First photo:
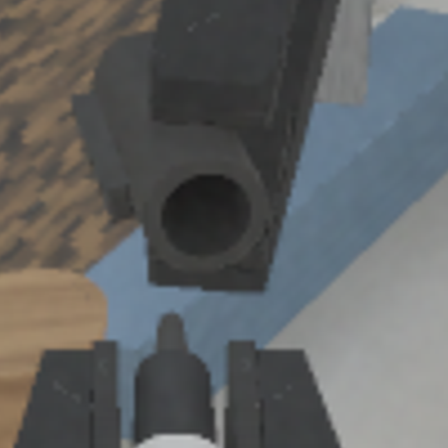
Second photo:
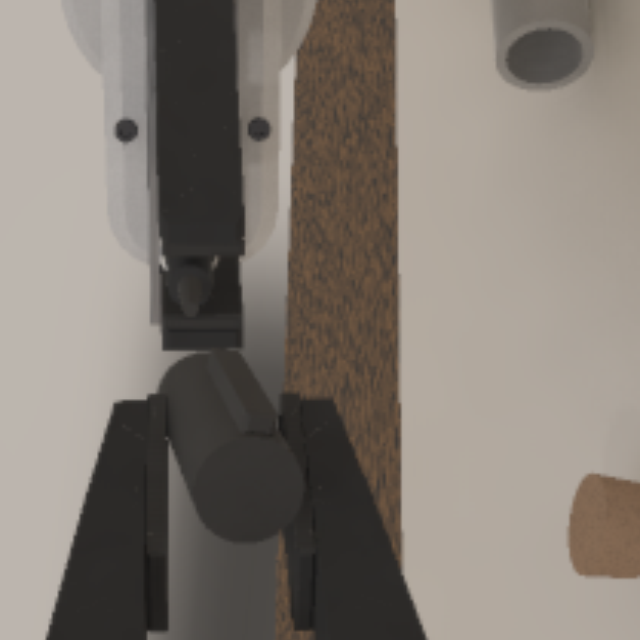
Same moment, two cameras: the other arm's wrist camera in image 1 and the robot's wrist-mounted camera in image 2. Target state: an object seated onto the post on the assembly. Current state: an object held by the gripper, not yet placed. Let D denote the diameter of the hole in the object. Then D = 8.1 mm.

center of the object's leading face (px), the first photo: [206, 215]
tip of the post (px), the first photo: [170, 322]
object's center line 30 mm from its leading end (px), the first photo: [149, 89]
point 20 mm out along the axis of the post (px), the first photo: [165, 191]
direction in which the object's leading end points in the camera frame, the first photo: [0.16, 0.44, -0.88]
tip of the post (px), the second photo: [190, 310]
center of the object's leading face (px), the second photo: [203, 397]
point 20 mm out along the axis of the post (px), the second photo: [192, 377]
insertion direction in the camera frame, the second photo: [-0.01, -0.42, 0.91]
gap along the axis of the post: 18.2 mm
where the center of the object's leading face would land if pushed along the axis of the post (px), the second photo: [200, 334]
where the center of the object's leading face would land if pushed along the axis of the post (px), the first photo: [213, 335]
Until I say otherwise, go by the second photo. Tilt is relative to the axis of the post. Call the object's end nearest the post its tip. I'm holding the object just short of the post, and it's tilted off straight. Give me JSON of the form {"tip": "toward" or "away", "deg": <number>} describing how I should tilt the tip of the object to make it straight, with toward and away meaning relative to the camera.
{"tip": "toward", "deg": 9}
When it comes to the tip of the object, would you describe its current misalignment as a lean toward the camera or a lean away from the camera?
Away
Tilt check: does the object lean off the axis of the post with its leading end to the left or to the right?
left
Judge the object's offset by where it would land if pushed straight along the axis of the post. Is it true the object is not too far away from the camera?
No
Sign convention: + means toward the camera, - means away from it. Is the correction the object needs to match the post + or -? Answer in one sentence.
The correction is +.
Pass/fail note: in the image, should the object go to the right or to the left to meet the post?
To the left
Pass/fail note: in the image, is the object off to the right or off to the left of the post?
Off to the right
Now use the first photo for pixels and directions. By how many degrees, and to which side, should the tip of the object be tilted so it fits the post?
9° to the left
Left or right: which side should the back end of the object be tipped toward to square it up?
Right
